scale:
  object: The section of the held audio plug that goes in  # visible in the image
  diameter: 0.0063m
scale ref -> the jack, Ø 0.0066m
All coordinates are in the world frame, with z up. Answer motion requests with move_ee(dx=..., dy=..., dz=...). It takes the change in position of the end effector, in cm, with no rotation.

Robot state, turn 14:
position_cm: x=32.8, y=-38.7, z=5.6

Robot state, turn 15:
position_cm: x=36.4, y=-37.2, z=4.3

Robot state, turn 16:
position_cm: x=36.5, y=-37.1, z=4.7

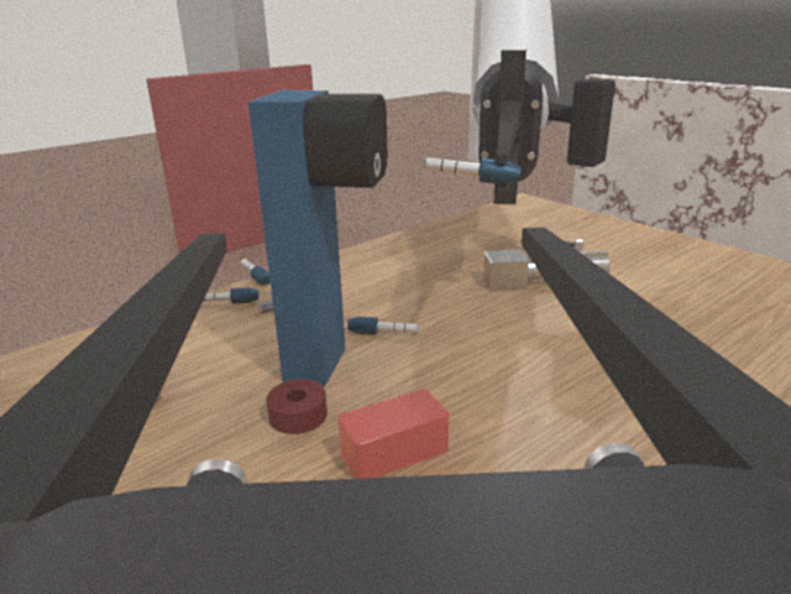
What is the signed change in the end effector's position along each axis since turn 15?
x=0.1, y=0.1, z=0.4
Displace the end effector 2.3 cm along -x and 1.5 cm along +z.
move_ee(dx=-2.3, dy=0.0, dz=1.5)
